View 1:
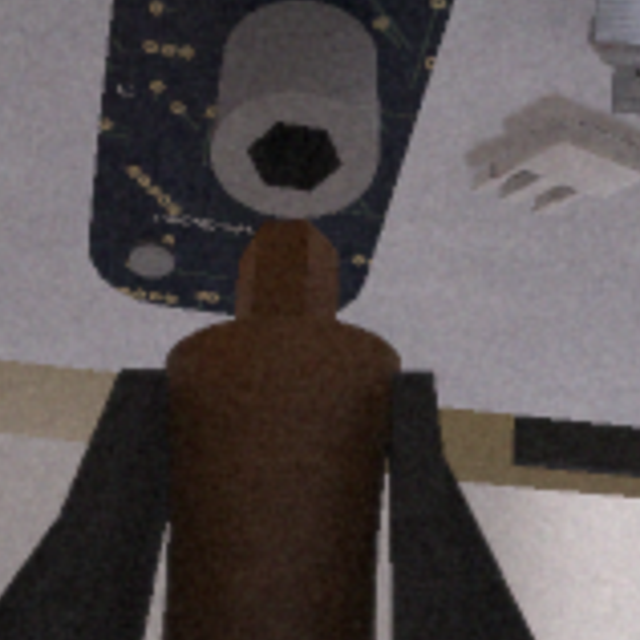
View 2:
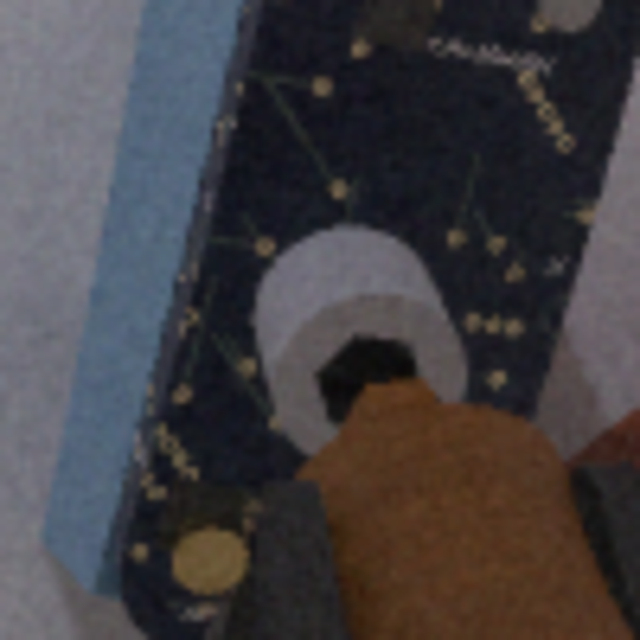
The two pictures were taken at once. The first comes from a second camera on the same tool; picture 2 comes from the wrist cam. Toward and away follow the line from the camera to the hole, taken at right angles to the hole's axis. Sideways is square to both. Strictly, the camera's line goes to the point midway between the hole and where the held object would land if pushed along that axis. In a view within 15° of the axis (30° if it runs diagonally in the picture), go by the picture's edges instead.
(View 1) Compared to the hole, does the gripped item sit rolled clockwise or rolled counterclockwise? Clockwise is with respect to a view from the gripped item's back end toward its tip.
counterclockwise
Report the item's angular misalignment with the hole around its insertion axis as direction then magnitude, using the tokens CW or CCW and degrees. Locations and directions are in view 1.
CCW 16
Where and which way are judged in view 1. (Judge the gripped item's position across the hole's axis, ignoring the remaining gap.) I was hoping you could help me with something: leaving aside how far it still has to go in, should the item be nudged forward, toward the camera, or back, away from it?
forward
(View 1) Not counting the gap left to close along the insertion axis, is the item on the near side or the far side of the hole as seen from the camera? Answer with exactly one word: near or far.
far
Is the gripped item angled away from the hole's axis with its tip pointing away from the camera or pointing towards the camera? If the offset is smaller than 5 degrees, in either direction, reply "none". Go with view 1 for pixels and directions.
none
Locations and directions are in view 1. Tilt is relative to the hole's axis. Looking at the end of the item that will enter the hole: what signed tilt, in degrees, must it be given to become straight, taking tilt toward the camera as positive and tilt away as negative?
-3°
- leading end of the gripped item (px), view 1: [290, 244]
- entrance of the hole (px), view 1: [294, 157]
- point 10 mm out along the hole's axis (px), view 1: [290, 226]
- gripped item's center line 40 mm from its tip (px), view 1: [268, 625]
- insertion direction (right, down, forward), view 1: [-0.02, -0.77, 0.64]
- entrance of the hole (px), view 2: [370, 383]
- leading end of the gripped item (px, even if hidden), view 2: [392, 420]
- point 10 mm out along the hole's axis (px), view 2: [388, 434]
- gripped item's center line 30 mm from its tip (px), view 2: [468, 590]
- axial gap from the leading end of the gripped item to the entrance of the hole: 10.7 mm
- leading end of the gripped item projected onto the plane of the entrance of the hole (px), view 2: [372, 366]
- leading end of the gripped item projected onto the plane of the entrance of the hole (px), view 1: [294, 169]
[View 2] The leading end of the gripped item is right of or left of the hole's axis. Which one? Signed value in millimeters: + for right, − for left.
0.7
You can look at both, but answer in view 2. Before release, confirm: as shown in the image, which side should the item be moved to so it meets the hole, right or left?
Left
